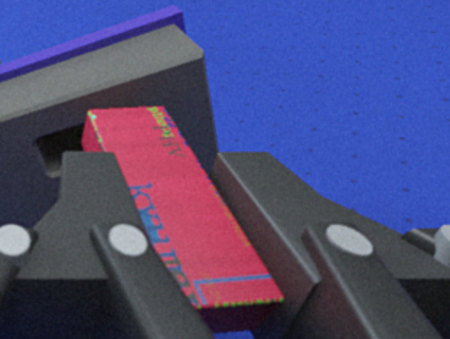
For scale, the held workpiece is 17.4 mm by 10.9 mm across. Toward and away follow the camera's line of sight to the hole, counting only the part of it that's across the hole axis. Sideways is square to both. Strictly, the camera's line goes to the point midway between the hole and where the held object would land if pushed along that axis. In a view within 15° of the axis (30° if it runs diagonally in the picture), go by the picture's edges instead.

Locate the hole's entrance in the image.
(77, 148)
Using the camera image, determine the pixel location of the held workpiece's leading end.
(121, 125)
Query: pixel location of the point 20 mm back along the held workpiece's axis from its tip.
(157, 200)
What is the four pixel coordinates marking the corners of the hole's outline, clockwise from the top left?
(34, 140), (107, 118), (119, 155), (49, 175)
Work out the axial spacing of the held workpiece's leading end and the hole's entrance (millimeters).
7.3
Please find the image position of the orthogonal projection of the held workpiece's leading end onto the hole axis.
(83, 167)
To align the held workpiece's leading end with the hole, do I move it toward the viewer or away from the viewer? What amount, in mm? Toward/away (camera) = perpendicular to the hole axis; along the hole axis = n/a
8.6 mm away
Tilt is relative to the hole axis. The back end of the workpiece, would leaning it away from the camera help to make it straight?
No
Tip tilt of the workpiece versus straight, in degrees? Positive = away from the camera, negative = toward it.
-10°
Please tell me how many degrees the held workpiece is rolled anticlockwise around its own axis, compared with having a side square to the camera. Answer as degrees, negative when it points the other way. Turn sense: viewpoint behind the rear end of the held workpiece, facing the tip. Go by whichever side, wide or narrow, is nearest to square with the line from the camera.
-29
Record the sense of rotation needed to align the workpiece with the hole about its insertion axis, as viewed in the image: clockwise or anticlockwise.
anticlockwise
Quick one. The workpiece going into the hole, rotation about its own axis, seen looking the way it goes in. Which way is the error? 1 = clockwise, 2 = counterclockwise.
1
